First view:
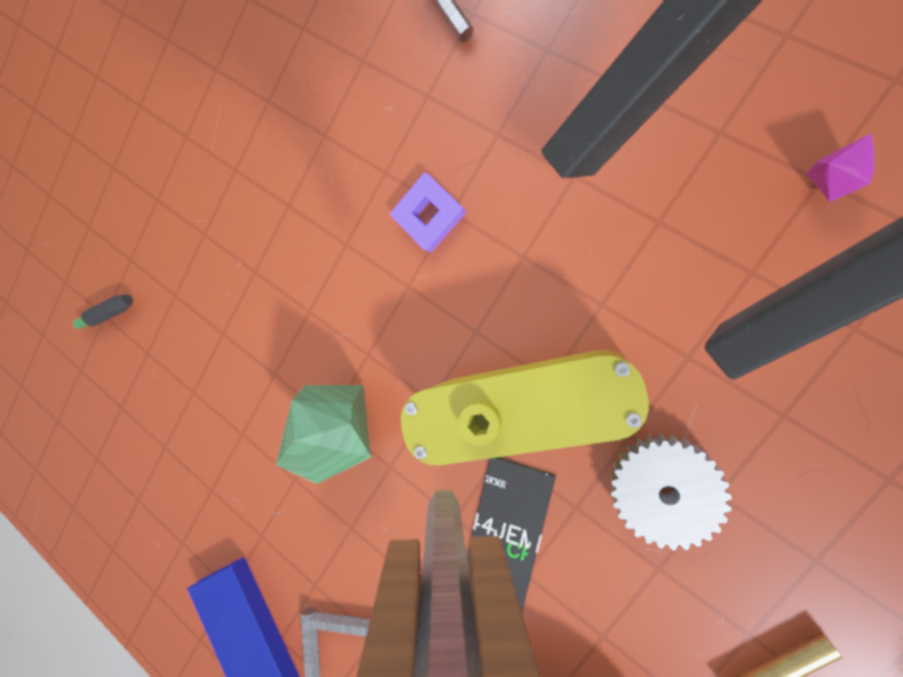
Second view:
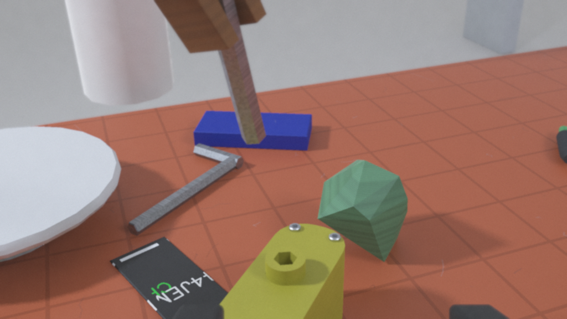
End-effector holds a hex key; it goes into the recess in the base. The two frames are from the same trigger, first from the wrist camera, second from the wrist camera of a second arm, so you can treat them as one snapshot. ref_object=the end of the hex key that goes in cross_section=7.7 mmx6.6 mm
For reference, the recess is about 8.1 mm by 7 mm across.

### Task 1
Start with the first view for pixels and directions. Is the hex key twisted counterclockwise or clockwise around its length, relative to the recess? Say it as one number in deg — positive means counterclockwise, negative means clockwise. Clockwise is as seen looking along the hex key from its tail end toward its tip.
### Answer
-11

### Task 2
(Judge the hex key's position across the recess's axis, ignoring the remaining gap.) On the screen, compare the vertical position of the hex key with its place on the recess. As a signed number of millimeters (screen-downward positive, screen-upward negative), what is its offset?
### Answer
+9.6 mm

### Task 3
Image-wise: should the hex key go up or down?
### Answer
Up

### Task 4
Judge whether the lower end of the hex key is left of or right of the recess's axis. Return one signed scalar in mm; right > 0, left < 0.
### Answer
2.1

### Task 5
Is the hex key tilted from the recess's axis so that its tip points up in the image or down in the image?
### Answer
down

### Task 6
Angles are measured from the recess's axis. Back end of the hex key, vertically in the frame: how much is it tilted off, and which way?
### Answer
4°, up

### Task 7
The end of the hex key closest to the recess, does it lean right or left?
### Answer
It leans left.

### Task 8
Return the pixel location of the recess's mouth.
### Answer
(478, 424)

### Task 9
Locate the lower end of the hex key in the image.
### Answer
(443, 503)

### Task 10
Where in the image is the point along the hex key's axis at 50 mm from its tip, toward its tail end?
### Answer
(446, 624)

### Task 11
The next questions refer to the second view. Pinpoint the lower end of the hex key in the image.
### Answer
(254, 137)

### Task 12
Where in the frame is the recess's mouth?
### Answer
(285, 258)

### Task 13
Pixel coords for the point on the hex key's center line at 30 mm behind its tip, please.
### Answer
(234, 59)

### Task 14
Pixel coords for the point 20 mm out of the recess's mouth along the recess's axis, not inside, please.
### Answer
(284, 208)

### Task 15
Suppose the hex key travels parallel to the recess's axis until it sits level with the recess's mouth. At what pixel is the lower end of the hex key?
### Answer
(259, 251)

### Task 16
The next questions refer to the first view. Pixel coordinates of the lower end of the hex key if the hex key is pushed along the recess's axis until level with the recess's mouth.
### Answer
(484, 453)

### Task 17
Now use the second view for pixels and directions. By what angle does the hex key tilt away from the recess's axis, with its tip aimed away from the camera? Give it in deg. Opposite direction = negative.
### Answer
17
